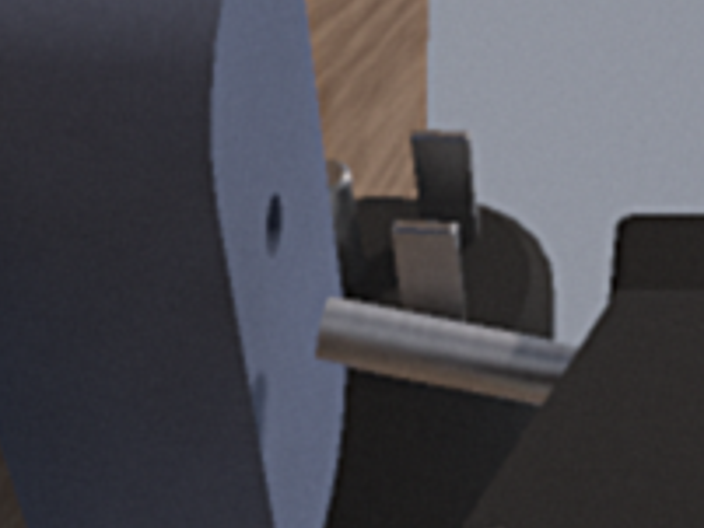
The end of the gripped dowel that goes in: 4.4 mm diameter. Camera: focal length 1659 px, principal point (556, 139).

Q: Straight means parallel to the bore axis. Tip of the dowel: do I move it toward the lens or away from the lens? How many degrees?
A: Away from the lens, 5.0°

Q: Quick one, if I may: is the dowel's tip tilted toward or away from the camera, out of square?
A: Toward

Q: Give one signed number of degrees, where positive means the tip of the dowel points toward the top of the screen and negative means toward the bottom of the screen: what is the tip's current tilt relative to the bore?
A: 8.1

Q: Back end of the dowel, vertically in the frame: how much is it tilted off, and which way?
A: 8.1°, down
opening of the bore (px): (274, 225)
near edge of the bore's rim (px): (266, 224)
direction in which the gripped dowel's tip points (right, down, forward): [-0.98, -0.20, -0.01]
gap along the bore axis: 0.0042 m
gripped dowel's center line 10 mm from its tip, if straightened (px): (467, 336)
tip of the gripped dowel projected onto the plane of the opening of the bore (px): (262, 325)
